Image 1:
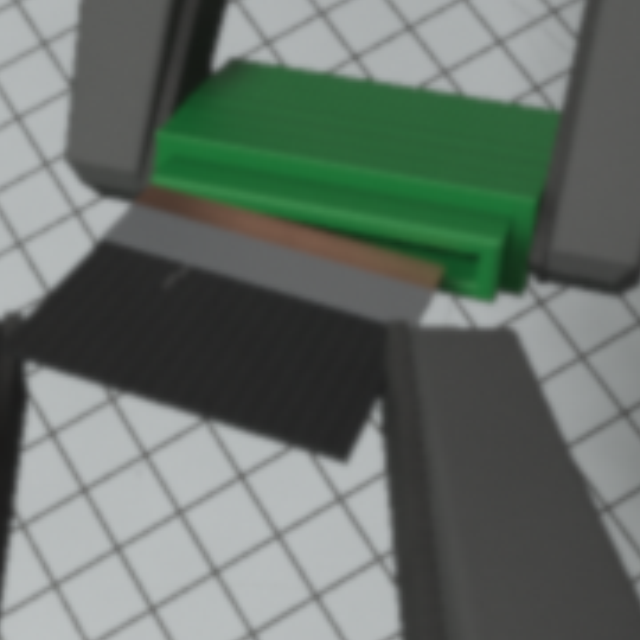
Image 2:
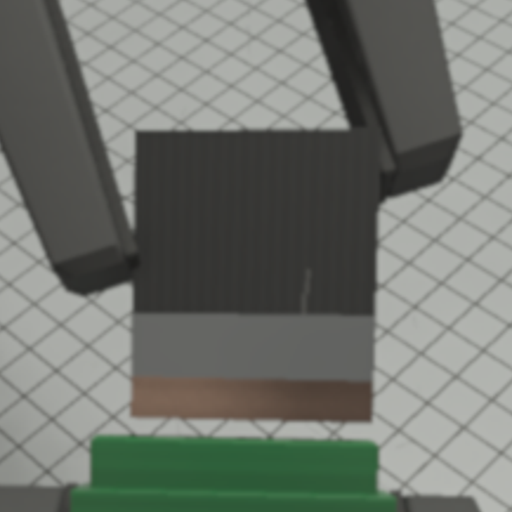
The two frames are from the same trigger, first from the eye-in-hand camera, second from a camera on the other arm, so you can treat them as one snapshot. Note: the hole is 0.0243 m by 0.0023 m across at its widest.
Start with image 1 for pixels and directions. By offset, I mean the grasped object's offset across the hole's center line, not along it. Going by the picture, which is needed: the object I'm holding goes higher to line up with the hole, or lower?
lower
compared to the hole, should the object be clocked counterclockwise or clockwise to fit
counterclockwise
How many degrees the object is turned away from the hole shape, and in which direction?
5.7° clockwise
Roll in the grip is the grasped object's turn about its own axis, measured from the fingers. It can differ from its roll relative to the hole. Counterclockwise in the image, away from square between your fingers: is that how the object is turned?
No
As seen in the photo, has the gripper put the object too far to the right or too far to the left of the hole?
It has put it too far to the left.
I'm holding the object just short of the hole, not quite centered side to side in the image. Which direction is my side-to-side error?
Leftward.
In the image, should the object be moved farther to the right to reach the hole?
Yes
